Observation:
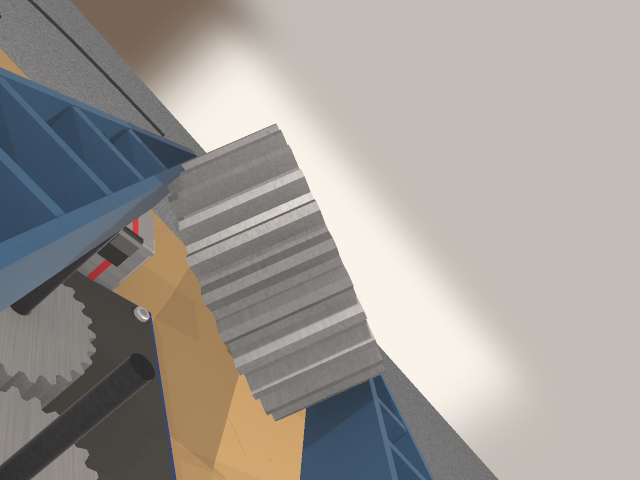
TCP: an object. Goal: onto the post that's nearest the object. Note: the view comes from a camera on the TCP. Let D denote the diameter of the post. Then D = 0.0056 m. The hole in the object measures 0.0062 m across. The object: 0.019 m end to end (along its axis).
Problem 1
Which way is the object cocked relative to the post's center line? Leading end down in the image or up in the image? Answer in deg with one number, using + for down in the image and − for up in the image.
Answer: -16
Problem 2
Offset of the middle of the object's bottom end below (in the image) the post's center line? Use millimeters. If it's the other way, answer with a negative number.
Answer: -0.4
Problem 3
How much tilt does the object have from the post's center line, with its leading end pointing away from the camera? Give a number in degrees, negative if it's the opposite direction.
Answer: -11
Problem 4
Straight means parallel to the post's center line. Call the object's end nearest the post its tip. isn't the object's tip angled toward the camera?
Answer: yes
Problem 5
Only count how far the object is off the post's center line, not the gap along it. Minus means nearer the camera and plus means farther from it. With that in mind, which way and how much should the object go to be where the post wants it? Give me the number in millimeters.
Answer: -2.6 mm
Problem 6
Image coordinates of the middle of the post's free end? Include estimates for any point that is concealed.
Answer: (142, 366)
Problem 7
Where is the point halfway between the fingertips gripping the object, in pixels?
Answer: (258, 272)
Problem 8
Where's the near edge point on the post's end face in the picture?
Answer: (135, 372)
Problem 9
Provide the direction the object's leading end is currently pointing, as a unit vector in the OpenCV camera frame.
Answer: [-0.91, 0.40, -0.04]
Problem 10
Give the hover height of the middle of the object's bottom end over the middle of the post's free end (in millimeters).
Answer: 19.5
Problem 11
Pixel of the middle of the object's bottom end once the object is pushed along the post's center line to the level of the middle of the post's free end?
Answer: (147, 359)
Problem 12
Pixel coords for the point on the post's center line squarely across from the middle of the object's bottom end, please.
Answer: (225, 297)
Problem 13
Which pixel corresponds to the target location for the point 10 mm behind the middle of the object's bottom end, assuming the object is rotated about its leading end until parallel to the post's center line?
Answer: (271, 255)
